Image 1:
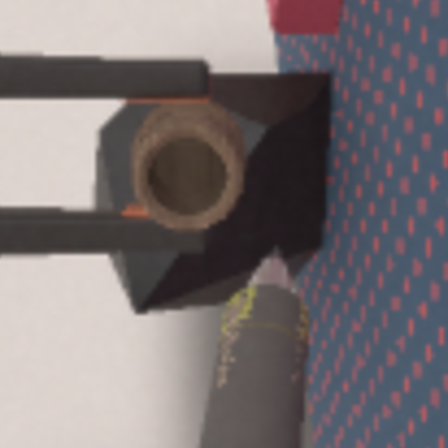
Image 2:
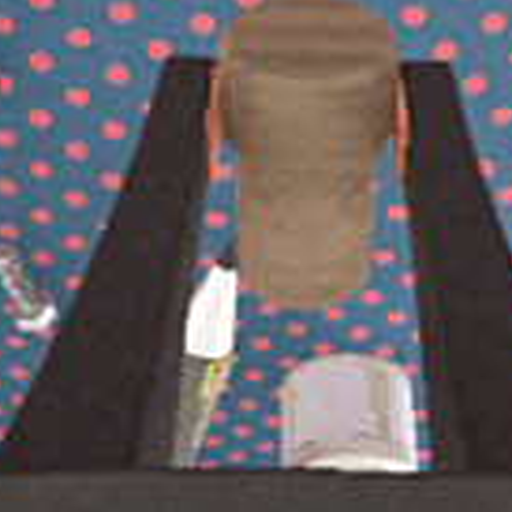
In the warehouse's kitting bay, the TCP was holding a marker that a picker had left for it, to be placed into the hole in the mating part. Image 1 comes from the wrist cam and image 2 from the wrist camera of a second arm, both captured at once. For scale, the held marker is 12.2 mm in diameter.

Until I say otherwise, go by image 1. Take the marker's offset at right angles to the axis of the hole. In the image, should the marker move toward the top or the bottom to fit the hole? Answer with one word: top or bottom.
top

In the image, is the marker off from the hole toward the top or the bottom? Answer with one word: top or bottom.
bottom

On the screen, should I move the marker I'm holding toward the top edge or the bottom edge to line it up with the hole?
top

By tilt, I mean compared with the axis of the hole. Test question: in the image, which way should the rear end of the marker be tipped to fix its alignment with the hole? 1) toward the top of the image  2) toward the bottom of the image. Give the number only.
1

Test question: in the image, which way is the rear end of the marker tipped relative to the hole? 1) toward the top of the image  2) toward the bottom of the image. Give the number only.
2

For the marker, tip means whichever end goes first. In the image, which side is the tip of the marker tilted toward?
Right

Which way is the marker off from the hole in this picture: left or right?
right
